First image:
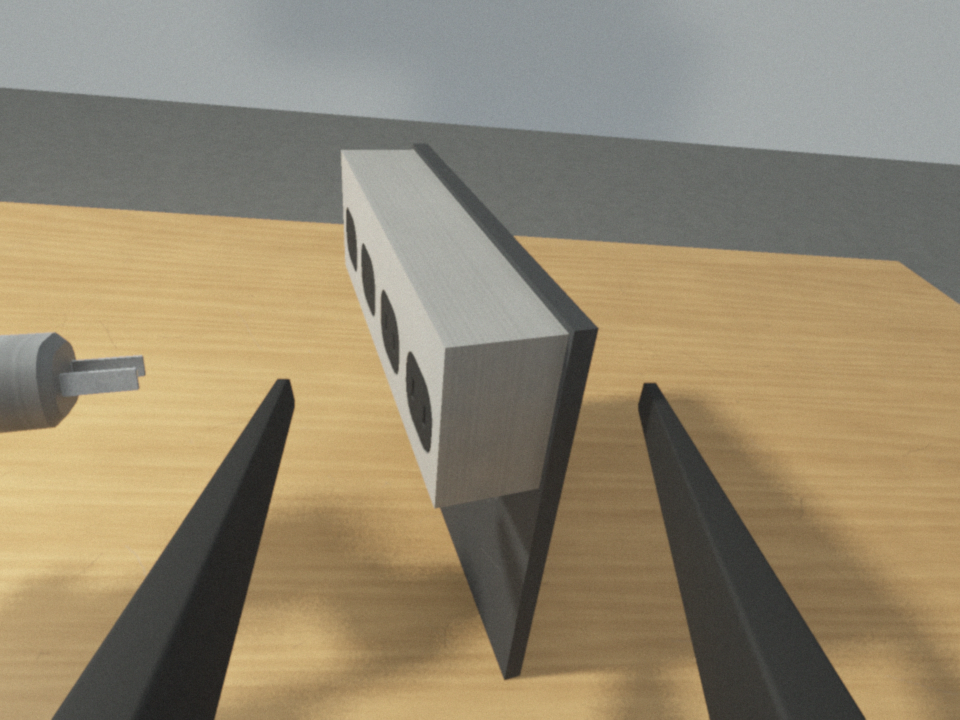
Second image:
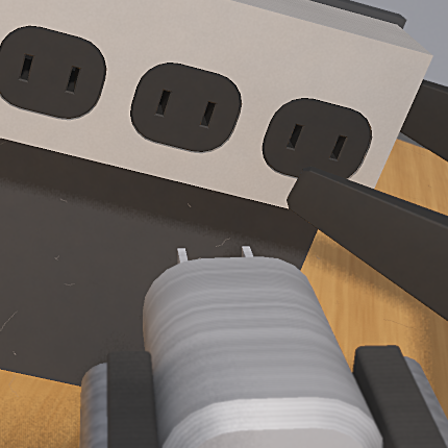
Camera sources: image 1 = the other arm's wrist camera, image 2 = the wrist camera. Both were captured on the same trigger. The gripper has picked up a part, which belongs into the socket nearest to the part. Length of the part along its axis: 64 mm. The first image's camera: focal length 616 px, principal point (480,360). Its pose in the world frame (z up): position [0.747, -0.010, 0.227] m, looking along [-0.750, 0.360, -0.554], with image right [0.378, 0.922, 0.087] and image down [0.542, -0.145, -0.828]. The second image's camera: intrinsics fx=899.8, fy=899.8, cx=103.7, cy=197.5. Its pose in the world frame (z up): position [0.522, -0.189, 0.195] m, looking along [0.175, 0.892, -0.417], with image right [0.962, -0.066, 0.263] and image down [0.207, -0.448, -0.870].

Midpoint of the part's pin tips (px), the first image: (141,372)
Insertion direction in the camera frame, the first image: [0.94, -0.11, 0.32]

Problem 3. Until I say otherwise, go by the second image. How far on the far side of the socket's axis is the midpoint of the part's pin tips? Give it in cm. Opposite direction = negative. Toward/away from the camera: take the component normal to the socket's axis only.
0.45
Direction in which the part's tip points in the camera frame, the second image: [-0.02, -0.40, 0.91]
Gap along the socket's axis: 7.34 cm
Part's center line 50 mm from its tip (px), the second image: (256,419)
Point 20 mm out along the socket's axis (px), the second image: (193,136)

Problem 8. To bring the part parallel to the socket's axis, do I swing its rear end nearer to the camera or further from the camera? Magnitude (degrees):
Further, 2°

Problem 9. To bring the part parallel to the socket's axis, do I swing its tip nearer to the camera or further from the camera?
Nearer

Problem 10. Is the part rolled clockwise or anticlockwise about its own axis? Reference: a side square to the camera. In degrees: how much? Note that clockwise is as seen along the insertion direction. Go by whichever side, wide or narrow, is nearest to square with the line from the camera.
Clockwise, 15°
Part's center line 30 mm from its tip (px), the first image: (19,381)
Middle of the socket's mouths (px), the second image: (185,109)
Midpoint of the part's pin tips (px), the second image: (213,260)
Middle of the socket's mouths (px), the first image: (389,332)

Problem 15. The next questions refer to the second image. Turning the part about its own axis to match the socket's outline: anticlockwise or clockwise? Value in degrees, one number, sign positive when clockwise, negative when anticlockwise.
17

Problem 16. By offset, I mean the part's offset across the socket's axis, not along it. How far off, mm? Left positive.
2.5 mm

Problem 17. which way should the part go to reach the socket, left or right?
right
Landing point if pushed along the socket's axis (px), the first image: (389,345)
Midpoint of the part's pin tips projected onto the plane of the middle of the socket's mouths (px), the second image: (180,126)

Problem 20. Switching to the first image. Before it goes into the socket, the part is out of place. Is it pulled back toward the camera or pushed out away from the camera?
Pushed out

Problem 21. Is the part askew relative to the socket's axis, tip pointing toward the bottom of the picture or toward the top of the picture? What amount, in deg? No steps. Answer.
Down, 2°
